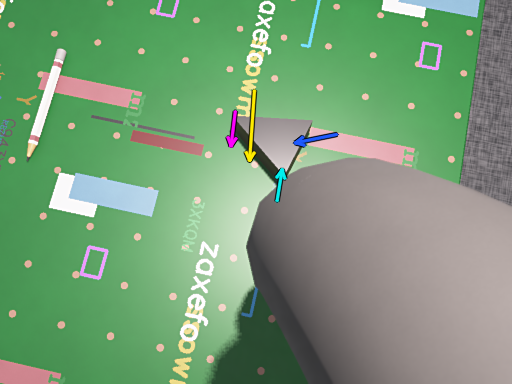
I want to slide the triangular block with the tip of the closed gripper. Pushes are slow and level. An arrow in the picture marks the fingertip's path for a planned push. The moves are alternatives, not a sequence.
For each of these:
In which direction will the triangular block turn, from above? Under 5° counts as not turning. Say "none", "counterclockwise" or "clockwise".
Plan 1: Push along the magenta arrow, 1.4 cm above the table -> counterclockwise
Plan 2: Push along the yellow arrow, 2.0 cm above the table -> counterclockwise
